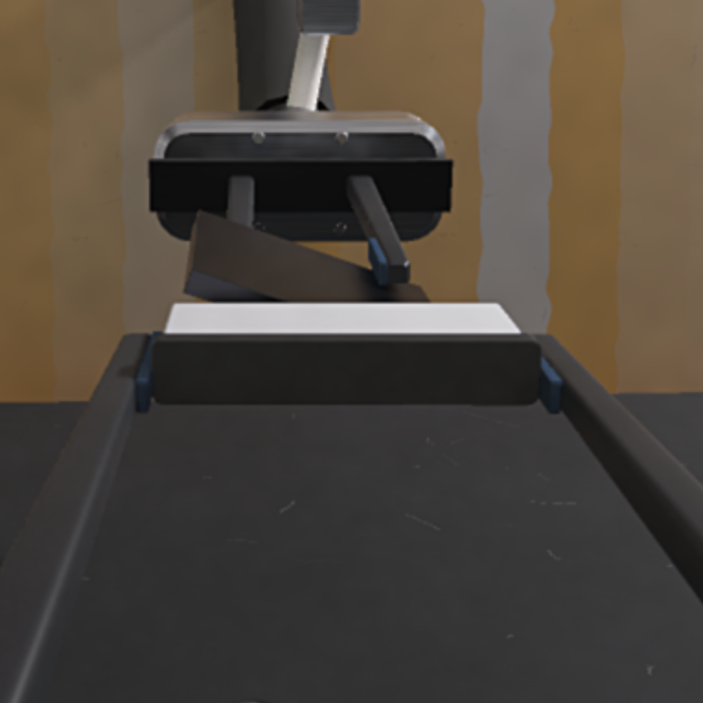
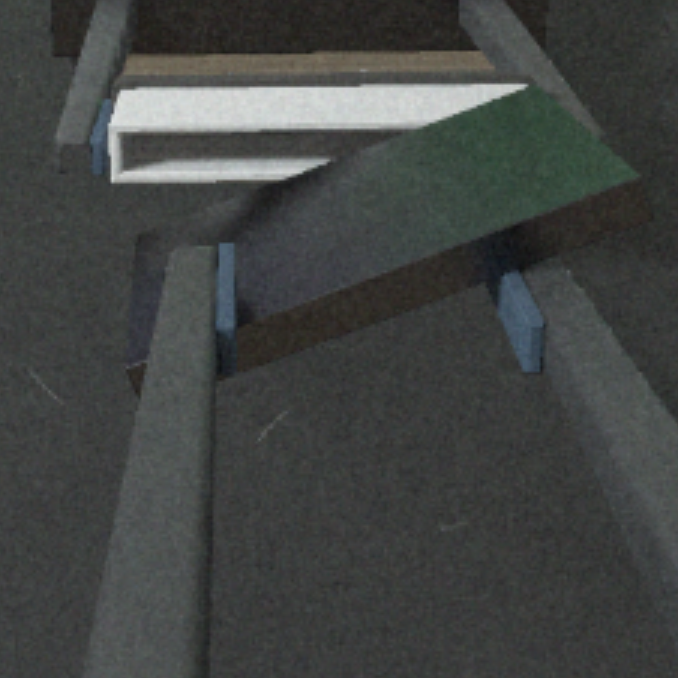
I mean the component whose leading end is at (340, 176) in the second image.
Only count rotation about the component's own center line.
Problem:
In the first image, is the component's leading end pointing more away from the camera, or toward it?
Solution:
toward

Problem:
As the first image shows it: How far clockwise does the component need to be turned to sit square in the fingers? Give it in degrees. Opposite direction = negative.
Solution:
-20.3

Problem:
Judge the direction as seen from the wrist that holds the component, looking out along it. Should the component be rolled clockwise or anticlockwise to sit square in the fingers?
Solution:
clockwise
